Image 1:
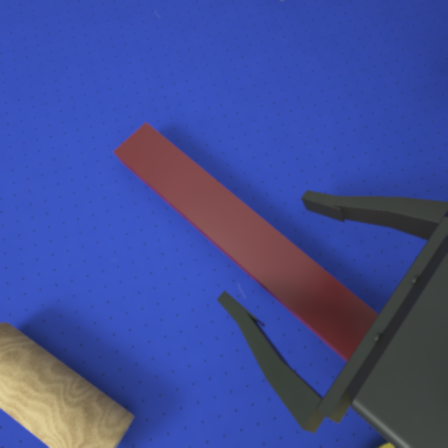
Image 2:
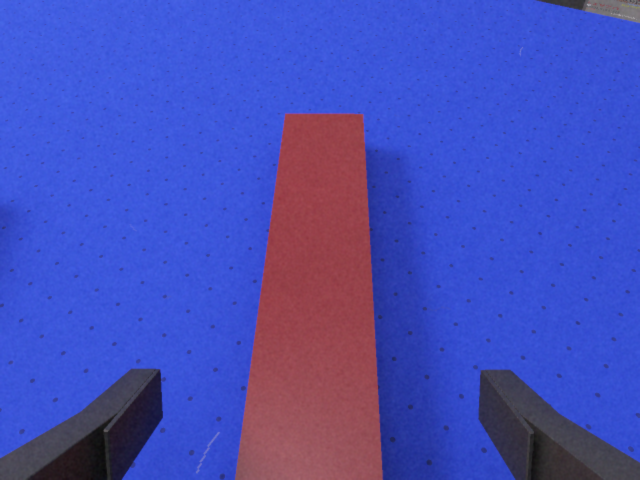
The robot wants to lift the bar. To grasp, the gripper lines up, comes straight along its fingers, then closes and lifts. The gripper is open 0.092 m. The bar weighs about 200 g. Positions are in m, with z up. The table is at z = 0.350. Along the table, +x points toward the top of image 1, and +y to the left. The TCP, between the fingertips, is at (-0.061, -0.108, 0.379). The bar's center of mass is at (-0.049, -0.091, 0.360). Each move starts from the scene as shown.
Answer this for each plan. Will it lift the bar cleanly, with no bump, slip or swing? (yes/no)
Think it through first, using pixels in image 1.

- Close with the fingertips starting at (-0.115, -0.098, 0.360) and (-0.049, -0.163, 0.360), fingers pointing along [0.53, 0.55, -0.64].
Open fingertips: (254, 318) and (327, 236)
Their height above the table: 0.010 m
Way in: clear.
The fingers overlap it by 0.024 m from their tips.
Width at the pads: 0.041 m
Once gripped, the pads press on it head-on.
Weight: about 200 g
Center of mass: (243, 237)
The pads can hold that.
Answer: yes

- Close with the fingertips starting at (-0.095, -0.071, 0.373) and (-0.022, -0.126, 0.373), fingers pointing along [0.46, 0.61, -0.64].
Open fingertips: (218, 293) and (286, 201)
Their height above the table: 0.023 m
Way in: clear.
The fingers overlap it by 0.004 m from their tips.
Width at the pads: 0.040 m
Once gripped, the pads press on it about 5° from head-on.
Weight: about 200 g
Center of mass: (243, 237)
The pads can hold that.
Answer: yes
